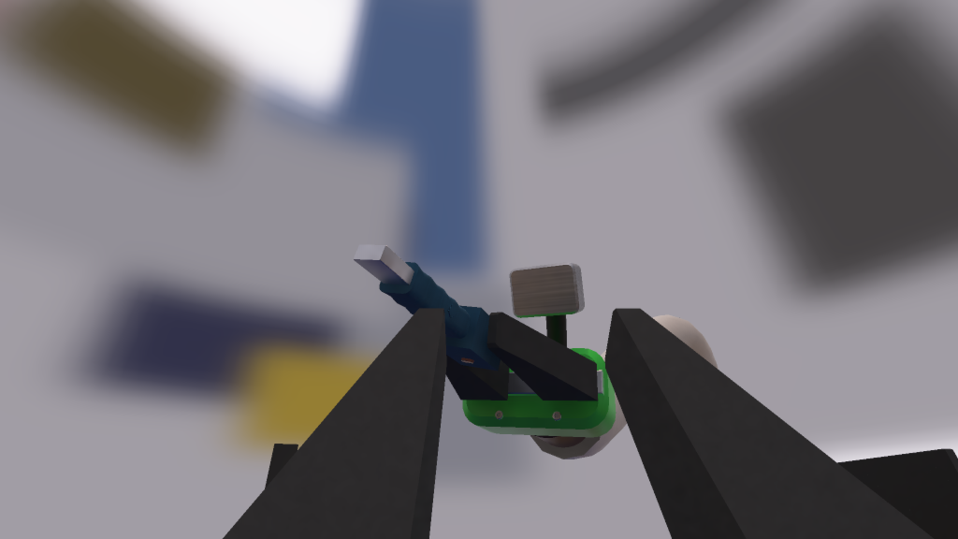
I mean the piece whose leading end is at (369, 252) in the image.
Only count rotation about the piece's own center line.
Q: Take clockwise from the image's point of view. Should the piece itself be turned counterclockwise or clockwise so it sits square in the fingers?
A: counterclockwise
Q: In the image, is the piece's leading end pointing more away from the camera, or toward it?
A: toward
